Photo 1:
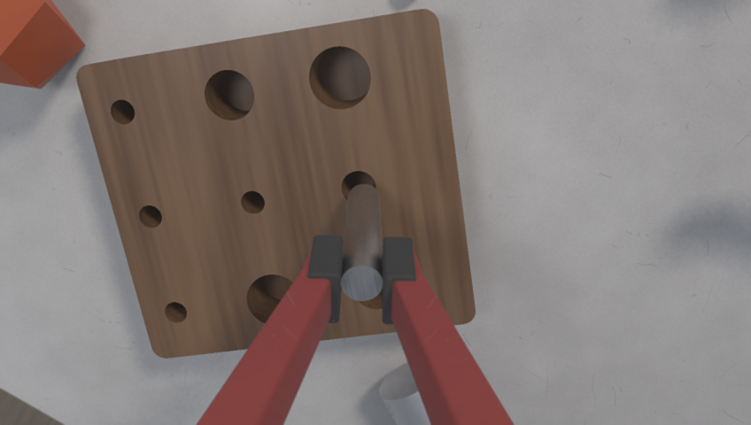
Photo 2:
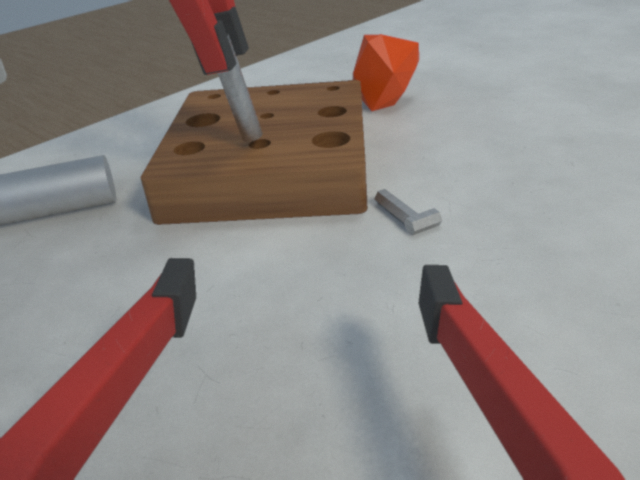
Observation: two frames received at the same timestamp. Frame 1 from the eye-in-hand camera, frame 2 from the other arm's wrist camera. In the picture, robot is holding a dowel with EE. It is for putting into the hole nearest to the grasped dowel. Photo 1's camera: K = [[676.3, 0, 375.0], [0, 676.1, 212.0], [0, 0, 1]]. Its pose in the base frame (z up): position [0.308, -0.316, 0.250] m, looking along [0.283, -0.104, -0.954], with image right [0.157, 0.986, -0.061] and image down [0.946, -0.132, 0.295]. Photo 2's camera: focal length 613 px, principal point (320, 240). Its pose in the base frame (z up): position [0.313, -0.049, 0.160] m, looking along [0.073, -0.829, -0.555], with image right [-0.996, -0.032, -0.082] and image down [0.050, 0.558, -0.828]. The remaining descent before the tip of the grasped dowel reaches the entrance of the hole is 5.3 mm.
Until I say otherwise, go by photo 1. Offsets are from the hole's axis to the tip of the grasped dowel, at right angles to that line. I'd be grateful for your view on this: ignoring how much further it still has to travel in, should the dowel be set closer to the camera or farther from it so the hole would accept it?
closer
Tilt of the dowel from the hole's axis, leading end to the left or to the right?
left
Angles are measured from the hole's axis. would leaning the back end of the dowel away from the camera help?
no
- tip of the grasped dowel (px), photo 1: (364, 199)
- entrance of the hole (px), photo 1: (358, 187)
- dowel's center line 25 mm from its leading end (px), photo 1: (363, 234)
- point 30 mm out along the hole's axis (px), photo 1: (350, 213)
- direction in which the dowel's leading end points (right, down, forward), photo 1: [0.00, -0.45, 0.89]
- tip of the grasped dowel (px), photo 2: (252, 136)
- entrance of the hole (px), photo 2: (259, 143)
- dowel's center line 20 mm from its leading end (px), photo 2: (239, 101)
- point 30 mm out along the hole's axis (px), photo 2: (251, 88)
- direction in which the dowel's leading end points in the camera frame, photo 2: [0.25, 0.79, 0.56]
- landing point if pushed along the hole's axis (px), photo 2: (253, 145)
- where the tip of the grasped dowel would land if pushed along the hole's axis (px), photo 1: (365, 194)
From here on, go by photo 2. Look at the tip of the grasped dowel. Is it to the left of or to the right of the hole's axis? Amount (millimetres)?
3.1 mm left
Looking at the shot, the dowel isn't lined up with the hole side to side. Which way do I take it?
Right
